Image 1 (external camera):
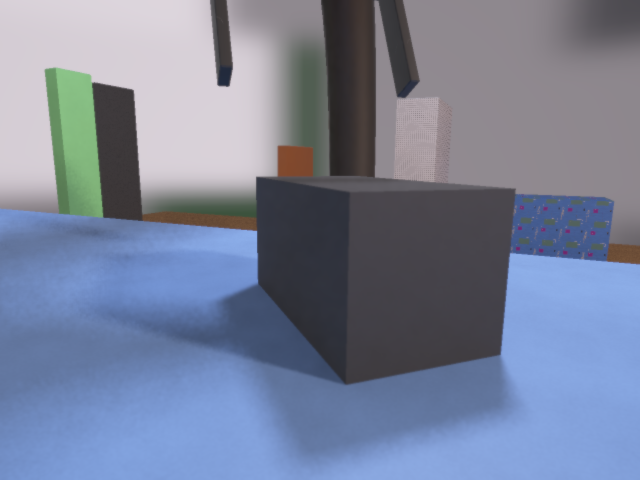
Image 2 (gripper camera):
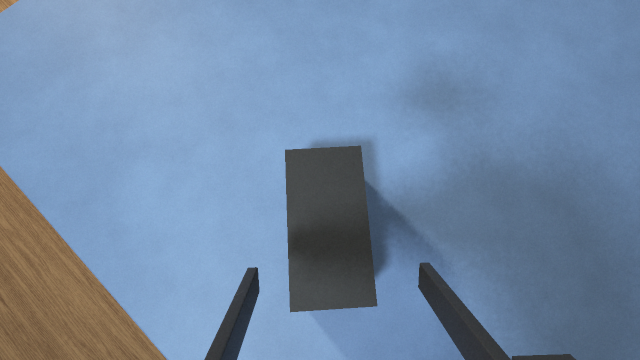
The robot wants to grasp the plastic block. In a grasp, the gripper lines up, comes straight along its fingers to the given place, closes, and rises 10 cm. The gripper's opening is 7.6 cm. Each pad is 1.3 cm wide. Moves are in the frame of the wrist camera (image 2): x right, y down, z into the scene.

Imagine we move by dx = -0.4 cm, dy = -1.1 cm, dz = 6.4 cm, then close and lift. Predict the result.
It's held firmly, and lifts cleanly.

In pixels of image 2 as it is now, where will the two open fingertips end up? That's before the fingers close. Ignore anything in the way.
[274, 231] and [380, 228]
